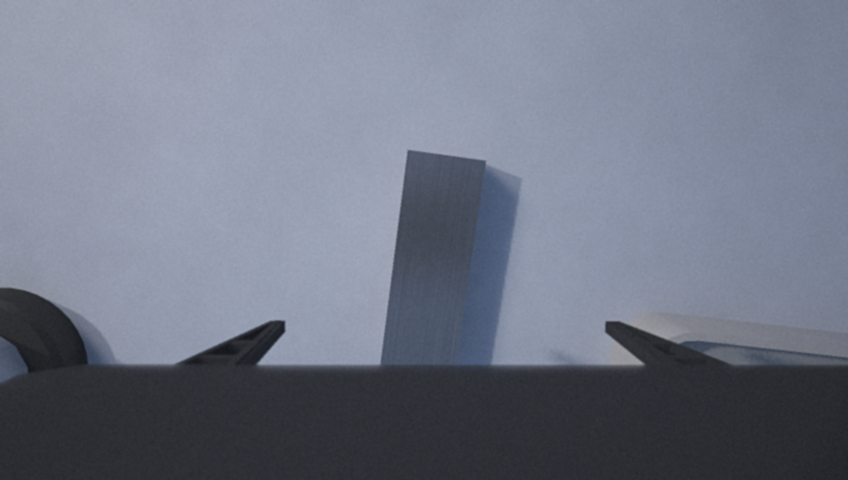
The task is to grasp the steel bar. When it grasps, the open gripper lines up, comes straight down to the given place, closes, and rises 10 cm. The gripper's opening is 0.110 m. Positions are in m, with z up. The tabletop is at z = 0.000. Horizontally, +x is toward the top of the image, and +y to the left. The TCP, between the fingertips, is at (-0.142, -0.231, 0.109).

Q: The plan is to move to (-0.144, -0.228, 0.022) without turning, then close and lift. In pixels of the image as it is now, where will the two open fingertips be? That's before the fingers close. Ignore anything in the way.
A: (329, 275) and (530, 276)

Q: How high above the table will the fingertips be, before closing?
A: 0.022 m

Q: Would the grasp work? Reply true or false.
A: false

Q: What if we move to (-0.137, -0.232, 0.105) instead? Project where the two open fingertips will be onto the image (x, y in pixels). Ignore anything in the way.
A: (292, 308) and (605, 309)

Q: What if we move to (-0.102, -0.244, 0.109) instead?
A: (322, 208) and (652, 210)

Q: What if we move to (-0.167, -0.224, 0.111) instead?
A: (268, 398) and (583, 398)

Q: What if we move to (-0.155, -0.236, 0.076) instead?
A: (323, 328) and (581, 329)
